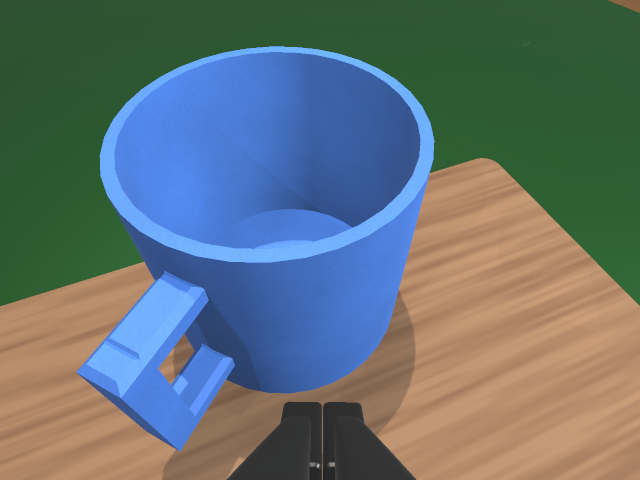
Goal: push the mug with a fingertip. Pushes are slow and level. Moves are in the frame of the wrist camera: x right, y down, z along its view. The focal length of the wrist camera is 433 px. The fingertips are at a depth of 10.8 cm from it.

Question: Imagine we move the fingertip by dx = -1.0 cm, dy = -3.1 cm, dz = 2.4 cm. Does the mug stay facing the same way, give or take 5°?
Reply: Yes.

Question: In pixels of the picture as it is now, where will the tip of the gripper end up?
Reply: (289, 297)

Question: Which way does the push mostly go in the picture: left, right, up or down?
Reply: up

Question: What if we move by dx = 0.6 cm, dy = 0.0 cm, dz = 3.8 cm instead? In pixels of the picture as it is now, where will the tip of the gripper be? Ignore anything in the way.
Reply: (339, 383)

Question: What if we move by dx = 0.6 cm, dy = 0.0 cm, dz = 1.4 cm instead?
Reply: (342, 412)

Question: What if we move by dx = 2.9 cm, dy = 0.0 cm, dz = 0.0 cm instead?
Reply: (437, 434)

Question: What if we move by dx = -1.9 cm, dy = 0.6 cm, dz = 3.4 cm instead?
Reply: (263, 406)
